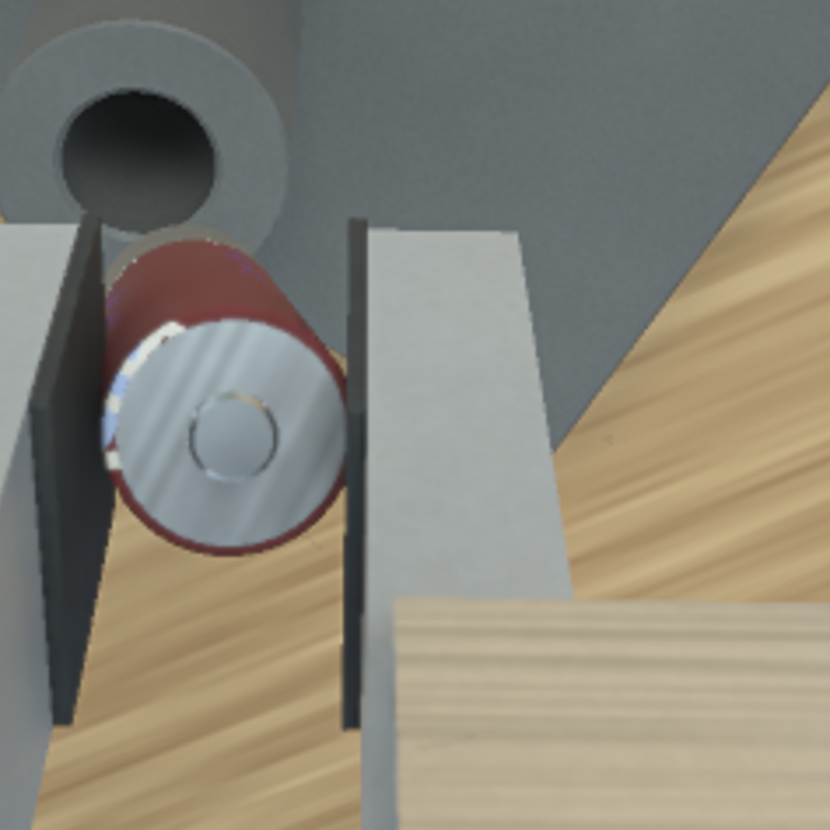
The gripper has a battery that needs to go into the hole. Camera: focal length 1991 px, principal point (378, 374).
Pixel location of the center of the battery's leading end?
(186, 313)
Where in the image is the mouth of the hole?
(137, 166)
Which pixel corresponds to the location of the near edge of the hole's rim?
(151, 96)
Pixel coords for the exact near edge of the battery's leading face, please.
(202, 226)
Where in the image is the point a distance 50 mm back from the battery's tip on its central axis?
(232, 434)
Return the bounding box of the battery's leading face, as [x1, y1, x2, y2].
[96, 224, 274, 400]
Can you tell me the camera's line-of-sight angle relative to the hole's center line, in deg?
25°
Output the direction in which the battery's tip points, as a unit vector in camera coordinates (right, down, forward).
[-0.15, -0.17, 0.98]
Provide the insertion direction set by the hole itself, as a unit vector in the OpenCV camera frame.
[-0.01, -0.50, 0.87]
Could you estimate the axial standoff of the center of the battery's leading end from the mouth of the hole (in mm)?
32.9 mm
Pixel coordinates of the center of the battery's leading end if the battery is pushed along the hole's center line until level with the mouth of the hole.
(213, 149)
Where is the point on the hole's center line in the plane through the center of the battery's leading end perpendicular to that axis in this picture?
(97, 332)
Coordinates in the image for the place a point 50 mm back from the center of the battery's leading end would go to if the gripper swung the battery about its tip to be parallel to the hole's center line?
(119, 714)
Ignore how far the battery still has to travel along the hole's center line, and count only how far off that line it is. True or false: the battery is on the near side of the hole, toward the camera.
True
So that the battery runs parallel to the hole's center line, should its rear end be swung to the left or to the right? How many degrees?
left, 3°
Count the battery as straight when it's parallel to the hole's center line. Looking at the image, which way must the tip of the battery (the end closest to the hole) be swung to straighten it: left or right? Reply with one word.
right
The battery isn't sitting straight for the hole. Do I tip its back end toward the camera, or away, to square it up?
Away
